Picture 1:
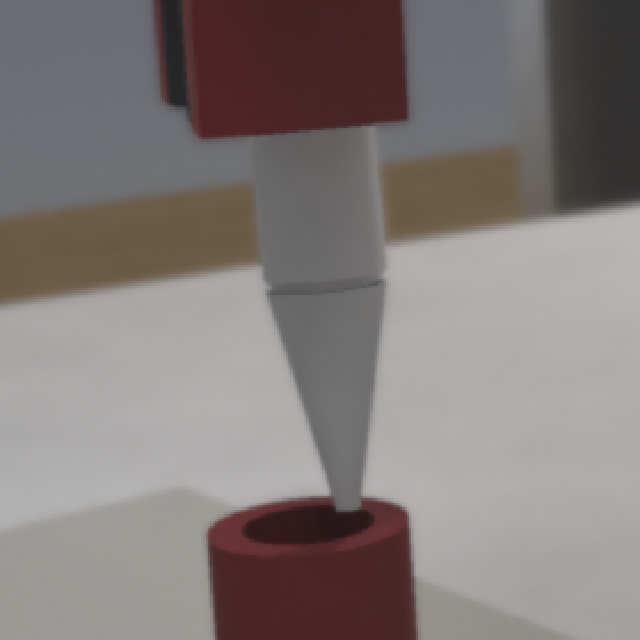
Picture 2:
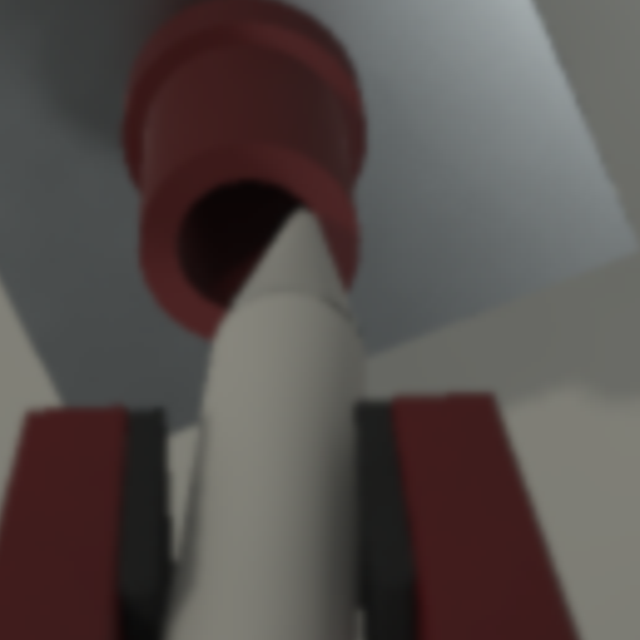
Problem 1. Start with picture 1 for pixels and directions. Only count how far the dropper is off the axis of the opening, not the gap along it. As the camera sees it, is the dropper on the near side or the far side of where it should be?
the near side
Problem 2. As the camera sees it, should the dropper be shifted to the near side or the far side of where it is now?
the far side
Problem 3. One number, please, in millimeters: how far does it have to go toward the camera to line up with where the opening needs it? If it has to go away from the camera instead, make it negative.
-4 mm
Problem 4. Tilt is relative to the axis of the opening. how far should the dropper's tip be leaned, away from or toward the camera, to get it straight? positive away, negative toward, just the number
+5°
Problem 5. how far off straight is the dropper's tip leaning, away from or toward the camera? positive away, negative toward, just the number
-5°
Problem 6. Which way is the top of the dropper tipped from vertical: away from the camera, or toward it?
away
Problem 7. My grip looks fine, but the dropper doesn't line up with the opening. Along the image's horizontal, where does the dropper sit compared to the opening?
To the right of it.
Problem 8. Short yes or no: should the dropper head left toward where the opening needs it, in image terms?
Yes
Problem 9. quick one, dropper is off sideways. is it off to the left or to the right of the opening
to the right
